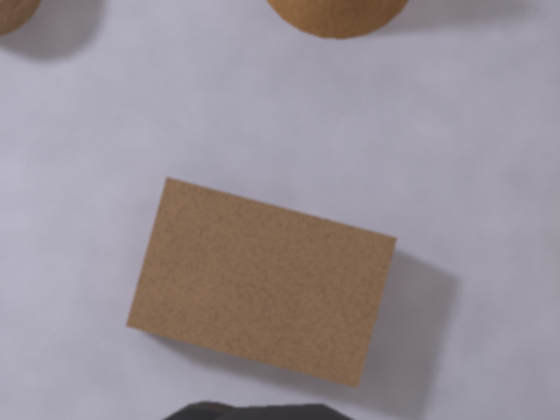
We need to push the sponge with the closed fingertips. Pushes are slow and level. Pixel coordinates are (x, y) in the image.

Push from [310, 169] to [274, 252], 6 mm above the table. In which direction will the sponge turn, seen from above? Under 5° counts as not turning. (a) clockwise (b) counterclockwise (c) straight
c

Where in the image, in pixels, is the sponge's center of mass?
[262, 284]

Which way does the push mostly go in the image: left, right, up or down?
down
